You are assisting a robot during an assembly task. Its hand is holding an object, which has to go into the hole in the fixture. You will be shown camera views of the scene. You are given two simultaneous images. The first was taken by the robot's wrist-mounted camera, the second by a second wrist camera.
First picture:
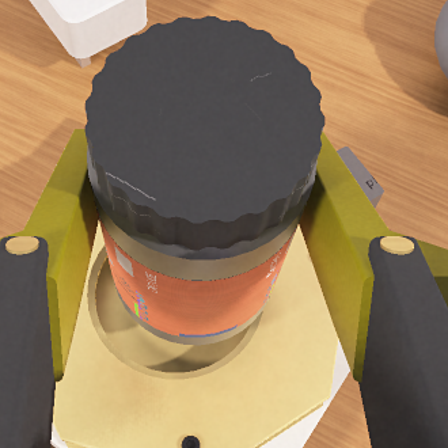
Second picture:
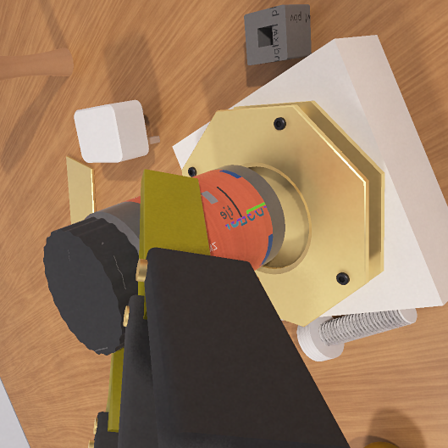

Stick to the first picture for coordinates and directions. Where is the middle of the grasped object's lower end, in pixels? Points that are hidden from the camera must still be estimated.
[193, 266]
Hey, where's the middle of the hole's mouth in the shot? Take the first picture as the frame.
[175, 290]
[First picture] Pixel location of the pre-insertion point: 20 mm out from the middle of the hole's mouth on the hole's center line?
[175, 263]
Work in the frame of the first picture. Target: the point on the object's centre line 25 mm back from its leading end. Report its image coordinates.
[196, 231]
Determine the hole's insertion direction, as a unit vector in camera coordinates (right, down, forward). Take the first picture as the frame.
[0.00, 0.47, 0.88]
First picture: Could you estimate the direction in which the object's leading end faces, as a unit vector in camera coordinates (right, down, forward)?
[0.00, 0.44, 0.90]
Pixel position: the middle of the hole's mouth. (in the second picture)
[260, 219]
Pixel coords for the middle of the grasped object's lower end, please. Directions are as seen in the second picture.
[242, 215]
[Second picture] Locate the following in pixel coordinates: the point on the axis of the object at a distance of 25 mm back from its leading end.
[200, 235]
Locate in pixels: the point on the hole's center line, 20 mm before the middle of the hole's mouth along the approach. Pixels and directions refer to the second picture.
[228, 233]
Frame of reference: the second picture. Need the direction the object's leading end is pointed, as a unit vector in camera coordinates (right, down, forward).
[0.73, -0.31, 0.61]
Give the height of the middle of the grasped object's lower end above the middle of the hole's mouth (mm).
11.6
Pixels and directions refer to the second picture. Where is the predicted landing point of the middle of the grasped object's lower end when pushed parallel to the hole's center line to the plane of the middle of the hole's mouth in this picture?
[260, 207]
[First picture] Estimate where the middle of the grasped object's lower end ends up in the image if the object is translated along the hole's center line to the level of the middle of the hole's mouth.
[193, 282]
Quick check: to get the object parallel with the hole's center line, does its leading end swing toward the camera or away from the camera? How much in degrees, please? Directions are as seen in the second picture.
1° toward
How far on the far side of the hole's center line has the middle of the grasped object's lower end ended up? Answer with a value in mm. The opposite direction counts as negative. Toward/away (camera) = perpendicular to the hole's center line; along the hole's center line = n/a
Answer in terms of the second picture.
-2.7
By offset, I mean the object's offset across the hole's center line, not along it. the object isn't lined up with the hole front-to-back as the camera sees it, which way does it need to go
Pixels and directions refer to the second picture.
back, away from the camera
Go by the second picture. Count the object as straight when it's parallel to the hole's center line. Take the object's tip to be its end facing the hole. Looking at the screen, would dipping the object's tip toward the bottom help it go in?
Yes
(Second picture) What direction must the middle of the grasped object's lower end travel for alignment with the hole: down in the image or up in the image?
down
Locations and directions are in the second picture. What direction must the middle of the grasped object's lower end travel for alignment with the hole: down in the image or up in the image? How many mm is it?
4.6 mm down
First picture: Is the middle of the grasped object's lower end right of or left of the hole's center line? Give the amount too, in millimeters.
4.7 mm right
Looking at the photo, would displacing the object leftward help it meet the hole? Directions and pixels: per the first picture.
Yes
